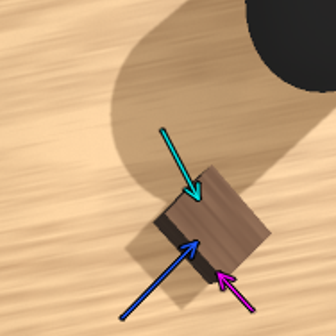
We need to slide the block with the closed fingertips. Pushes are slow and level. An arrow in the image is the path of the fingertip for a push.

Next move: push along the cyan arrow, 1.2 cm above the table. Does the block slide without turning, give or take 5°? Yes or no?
Yes
